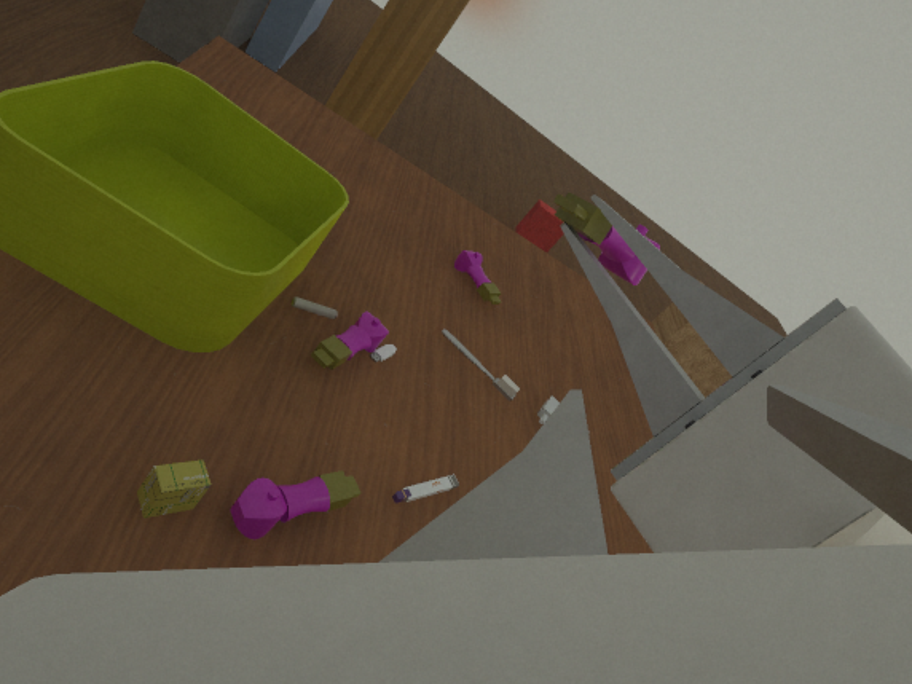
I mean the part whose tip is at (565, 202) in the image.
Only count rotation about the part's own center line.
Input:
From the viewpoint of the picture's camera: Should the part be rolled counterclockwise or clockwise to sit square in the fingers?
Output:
clockwise
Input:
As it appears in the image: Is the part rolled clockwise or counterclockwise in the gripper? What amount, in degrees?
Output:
counterclockwise, 20°
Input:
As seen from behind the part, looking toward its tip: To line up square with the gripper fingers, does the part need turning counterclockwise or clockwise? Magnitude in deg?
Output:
counterclockwise, 20°
